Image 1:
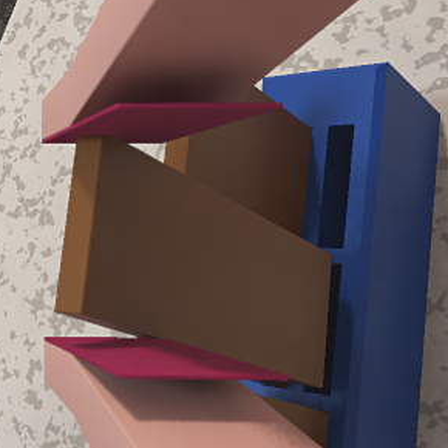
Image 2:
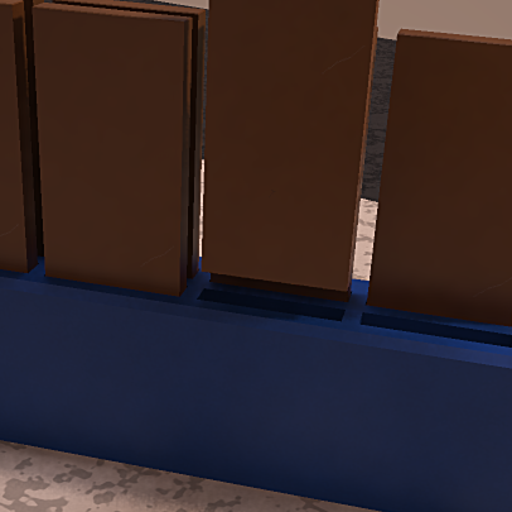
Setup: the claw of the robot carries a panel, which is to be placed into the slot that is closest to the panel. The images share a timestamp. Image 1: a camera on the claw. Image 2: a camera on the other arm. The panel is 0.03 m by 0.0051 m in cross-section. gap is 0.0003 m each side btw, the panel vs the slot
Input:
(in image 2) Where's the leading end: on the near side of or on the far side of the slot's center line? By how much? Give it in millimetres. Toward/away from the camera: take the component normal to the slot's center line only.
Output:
Near side, 1.0 mm

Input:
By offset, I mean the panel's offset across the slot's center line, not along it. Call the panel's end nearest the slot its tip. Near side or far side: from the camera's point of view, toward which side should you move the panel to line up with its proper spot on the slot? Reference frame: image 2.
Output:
Far side

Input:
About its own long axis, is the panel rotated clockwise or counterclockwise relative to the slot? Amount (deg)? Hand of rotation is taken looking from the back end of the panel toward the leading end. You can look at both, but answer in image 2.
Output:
Counterclockwise, 1°

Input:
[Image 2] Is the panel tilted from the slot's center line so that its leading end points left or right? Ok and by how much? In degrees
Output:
0°
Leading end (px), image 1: [315, 319]
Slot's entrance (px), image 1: [322, 327]
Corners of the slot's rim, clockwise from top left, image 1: [315, 262], [342, 263], [330, 396], [303, 391]
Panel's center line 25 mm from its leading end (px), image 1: [266, 299]
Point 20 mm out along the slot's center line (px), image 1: [285, 312]
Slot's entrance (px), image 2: [271, 304]
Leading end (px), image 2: [275, 276]
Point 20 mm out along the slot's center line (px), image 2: [276, 214]
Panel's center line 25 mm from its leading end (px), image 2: [283, 158]
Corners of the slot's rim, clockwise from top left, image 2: [204, 288], [345, 309], [341, 321], [196, 299]
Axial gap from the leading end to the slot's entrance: 6.8 mm
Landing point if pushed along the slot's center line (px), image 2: [273, 306]
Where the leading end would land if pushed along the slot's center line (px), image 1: [327, 324]
